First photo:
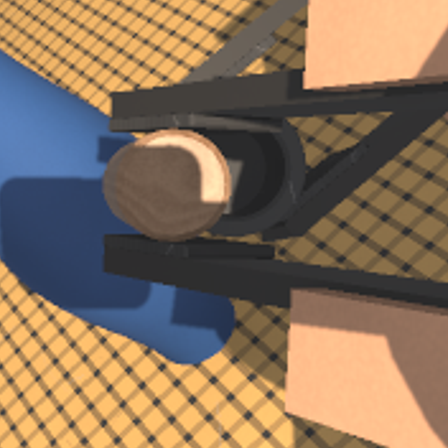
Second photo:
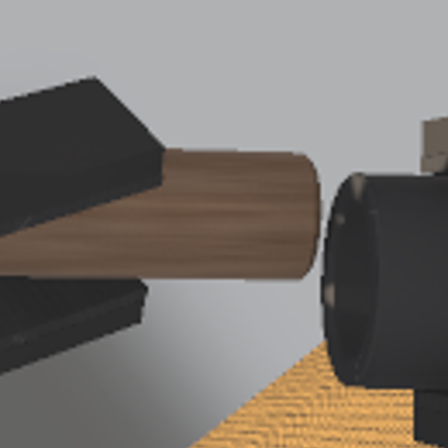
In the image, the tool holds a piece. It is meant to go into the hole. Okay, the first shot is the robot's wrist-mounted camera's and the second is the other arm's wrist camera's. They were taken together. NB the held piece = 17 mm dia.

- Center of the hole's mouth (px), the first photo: [235, 168]
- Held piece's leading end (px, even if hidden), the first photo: [147, 183]
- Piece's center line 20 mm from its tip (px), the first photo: [157, 184]
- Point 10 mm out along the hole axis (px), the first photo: [244, 167]
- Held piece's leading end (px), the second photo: [307, 217]
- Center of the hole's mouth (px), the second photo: [347, 281]
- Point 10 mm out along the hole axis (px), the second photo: [267, 279]
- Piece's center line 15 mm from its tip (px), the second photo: [196, 214]
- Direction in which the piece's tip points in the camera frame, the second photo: [0.99, 0.01, 0.16]
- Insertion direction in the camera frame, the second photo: [0.99, 0.01, 0.15]
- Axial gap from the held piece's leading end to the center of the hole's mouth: 1.6 mm
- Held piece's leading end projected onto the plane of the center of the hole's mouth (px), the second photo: [319, 217]
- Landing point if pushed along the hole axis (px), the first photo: [146, 183]

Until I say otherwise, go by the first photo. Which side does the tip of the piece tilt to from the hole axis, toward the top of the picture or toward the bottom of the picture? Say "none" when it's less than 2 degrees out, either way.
none

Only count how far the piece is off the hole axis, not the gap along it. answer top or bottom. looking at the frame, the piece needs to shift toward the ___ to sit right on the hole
top

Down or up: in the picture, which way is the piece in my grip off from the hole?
down
